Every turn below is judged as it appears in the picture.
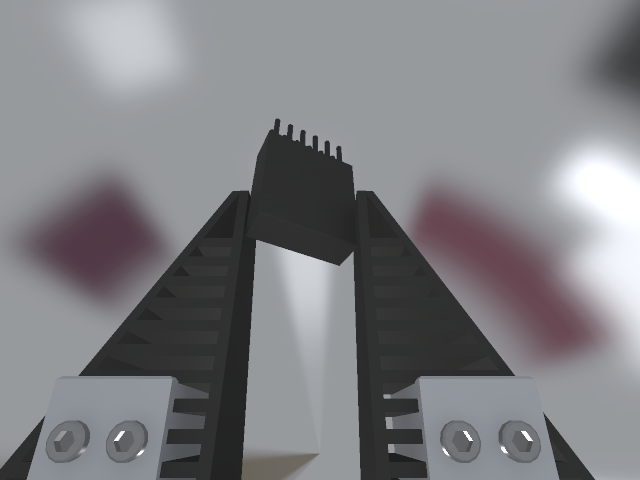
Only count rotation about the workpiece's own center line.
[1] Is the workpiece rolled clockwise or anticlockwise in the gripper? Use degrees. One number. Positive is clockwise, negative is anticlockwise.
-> 28

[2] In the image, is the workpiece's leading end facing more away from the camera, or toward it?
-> Away

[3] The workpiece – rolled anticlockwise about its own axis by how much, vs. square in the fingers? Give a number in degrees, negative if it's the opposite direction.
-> -28
